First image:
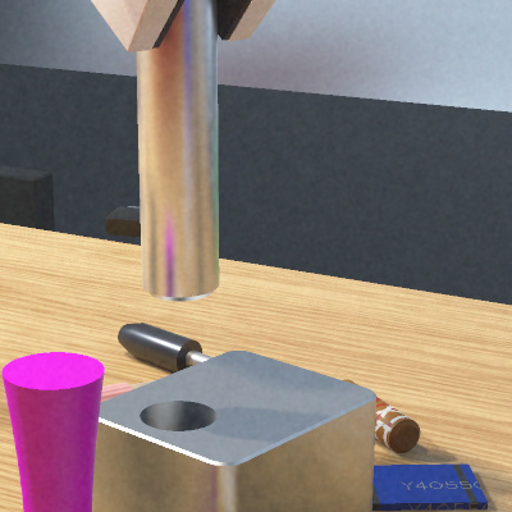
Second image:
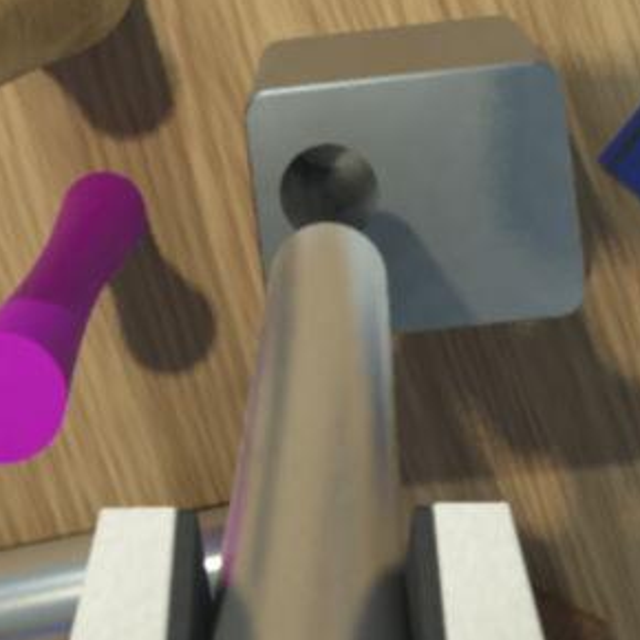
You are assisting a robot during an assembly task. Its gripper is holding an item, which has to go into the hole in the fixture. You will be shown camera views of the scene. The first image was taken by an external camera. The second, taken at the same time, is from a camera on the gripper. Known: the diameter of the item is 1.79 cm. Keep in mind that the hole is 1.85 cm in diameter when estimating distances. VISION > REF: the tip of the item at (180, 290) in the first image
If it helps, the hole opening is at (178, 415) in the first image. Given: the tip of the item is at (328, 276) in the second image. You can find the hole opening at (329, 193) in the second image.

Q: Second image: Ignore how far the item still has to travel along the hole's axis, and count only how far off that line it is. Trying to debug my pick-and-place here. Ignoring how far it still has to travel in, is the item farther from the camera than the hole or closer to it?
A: Farther
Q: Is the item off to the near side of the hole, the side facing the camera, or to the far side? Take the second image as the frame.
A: far
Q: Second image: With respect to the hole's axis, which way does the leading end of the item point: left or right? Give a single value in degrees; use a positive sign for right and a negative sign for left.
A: 1.0
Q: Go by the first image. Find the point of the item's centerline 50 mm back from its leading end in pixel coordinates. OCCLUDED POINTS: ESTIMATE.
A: (177, 76)
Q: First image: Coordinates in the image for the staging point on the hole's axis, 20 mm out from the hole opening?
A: (177, 337)
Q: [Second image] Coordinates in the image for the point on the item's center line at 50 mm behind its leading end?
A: (317, 490)
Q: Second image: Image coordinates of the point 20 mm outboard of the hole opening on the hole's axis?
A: (328, 238)
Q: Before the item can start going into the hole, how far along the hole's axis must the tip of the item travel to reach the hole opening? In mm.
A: 32 mm
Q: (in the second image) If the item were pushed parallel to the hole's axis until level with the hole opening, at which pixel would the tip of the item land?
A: (329, 198)
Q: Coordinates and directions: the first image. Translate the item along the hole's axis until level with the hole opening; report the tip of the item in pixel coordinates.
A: (181, 416)
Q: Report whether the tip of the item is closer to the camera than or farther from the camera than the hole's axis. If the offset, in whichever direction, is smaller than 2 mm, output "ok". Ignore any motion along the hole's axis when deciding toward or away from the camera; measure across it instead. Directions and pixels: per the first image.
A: ok
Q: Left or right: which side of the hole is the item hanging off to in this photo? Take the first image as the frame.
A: right
